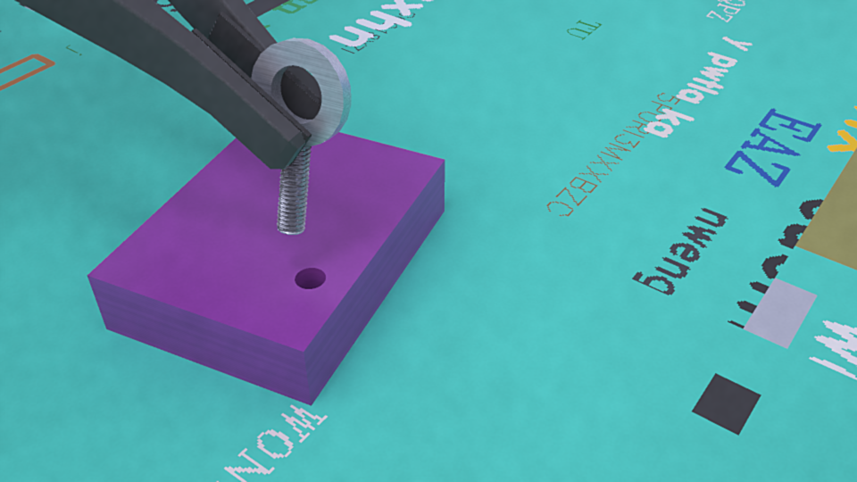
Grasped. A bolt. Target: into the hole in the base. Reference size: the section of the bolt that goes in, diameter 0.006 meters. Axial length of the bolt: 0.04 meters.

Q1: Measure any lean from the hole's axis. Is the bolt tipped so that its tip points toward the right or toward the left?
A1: Its tip points toward the left.
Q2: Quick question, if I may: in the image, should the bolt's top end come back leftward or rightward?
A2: It should come back 10.7° leftward.
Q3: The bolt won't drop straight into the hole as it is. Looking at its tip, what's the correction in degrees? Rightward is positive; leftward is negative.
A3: +10.7°
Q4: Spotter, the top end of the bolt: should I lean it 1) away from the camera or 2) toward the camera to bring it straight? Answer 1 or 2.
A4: 2
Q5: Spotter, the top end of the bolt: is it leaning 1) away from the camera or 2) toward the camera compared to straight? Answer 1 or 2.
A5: 1
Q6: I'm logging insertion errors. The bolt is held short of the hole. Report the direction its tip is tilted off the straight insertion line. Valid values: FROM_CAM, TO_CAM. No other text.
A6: TO_CAM
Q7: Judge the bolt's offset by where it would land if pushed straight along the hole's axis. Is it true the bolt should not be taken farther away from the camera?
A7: Yes
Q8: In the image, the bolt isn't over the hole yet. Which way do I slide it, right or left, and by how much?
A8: Right, 3 mm
